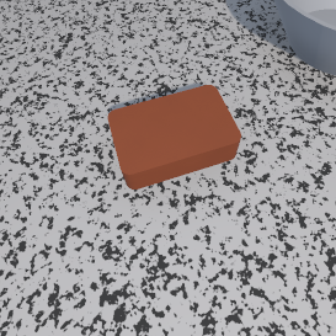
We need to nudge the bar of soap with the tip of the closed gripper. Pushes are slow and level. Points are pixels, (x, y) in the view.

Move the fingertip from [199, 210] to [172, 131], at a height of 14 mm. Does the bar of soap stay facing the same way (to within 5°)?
Yes.
